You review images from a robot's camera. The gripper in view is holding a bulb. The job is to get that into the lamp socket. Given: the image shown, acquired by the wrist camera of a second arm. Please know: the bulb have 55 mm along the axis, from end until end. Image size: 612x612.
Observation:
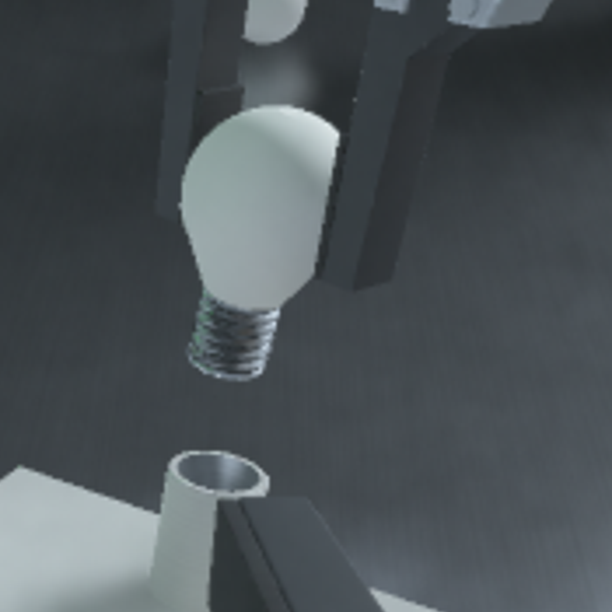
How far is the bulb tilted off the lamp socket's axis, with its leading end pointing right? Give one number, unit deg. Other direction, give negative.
-4.3

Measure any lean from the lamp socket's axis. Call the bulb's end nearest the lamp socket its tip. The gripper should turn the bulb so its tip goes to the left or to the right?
So the tip goes to the right.

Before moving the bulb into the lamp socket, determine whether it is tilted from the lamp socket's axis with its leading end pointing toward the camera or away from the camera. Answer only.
away

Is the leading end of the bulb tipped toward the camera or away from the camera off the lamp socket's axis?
away

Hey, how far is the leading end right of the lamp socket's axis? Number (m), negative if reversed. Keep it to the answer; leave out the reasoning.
-0.003

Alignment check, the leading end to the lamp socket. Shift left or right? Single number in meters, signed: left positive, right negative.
-0.003
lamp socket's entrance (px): (218, 472)
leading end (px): (224, 362)
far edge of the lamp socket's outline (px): (221, 454)
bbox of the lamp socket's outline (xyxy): [176, 453, 260, 492]
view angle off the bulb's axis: 63.6°
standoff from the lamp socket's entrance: 0.025 m
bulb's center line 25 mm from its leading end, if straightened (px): (245, 250)
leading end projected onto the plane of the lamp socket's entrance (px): (205, 465)
